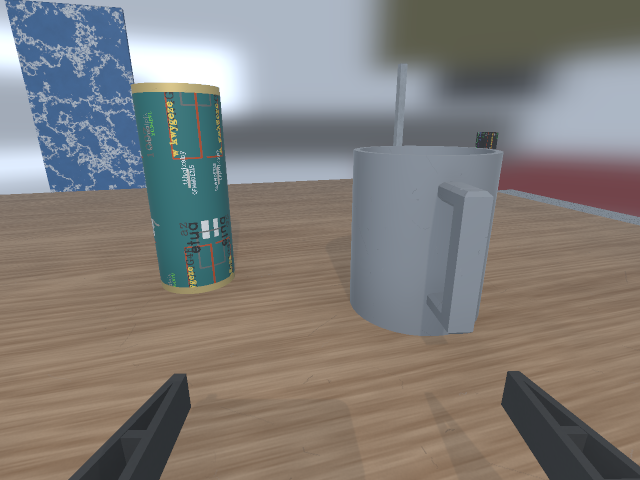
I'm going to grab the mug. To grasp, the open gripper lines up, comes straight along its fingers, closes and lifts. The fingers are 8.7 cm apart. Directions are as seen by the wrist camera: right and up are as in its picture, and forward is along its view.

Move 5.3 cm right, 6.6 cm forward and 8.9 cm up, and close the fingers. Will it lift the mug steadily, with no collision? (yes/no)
no
